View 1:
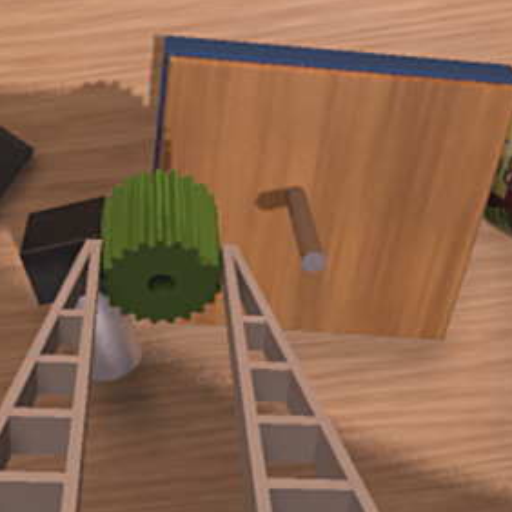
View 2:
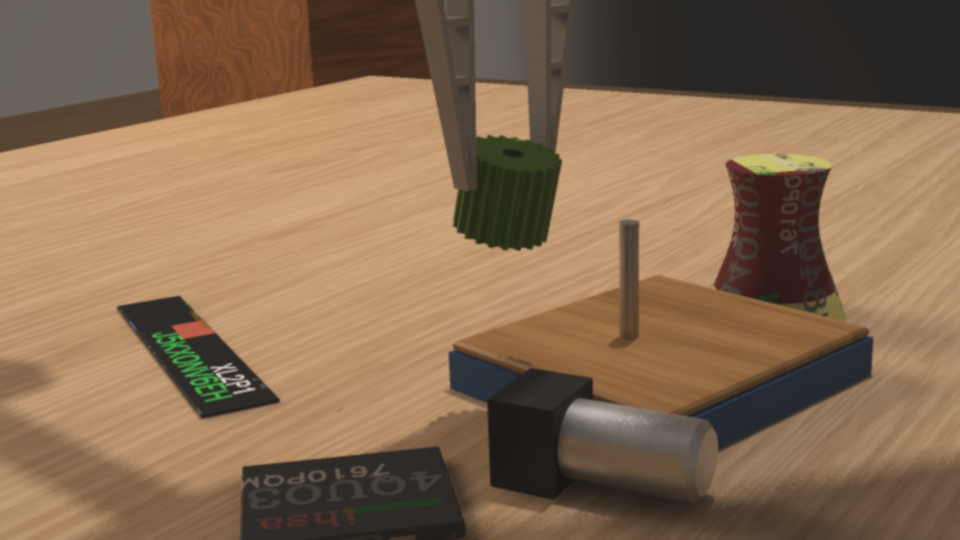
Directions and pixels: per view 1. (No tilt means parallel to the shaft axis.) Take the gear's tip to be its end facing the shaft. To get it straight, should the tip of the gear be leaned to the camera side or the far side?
Lean it 14° to the far side.
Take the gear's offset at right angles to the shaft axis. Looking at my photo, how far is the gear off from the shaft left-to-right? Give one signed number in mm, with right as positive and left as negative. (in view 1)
-35.5 mm
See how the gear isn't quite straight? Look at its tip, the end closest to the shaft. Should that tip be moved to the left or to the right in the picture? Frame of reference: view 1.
Left
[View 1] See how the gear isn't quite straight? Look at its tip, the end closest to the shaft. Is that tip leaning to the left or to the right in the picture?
Right
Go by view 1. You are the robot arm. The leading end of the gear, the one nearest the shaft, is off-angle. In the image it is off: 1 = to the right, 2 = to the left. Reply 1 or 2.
1
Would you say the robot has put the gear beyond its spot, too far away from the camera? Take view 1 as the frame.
No
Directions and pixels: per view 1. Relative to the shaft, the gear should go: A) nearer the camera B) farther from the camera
B
